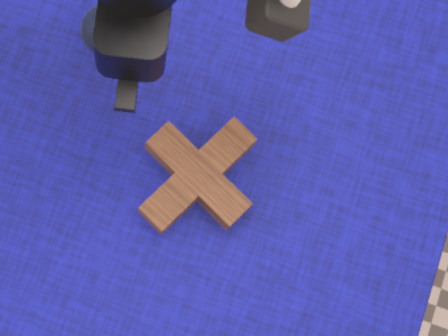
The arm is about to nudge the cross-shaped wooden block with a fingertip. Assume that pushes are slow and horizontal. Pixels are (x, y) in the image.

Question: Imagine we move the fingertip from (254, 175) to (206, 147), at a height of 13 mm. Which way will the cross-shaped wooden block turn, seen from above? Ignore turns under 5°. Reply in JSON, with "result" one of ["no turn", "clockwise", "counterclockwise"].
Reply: {"result": "counterclockwise"}
